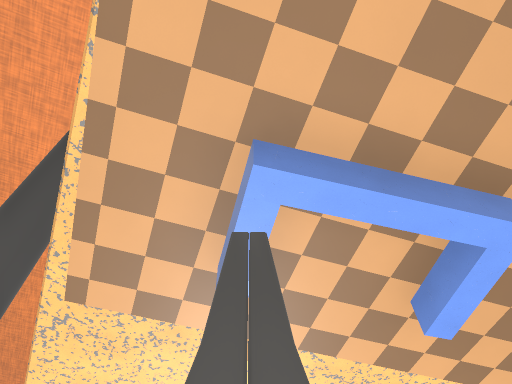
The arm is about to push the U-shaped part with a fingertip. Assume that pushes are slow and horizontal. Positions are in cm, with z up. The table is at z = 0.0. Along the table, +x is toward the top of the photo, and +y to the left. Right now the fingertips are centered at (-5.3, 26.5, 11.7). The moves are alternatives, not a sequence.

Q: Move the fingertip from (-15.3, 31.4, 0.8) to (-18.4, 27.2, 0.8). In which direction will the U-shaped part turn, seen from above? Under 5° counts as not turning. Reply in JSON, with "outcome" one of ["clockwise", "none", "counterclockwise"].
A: {"outcome": "counterclockwise"}

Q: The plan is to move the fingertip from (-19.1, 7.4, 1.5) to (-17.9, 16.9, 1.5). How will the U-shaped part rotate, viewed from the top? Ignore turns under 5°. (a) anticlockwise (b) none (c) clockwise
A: c

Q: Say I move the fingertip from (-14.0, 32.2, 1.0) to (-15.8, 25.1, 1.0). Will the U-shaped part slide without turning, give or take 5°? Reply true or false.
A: false

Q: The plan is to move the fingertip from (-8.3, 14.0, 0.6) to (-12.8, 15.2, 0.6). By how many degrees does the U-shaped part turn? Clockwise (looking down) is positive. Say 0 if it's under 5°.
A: 16

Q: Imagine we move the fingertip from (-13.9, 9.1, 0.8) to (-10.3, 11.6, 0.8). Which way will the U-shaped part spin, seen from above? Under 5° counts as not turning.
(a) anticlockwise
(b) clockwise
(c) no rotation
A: a

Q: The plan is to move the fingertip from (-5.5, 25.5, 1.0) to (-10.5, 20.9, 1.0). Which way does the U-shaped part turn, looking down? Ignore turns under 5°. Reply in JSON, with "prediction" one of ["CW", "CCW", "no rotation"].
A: {"prediction": "CCW"}
